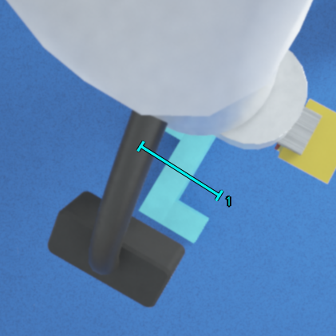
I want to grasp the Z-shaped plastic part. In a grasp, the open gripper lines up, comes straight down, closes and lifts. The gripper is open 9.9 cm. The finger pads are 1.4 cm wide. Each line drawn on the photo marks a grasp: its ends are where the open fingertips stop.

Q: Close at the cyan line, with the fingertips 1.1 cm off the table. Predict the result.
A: It's held firmly, and lifts cleanly.
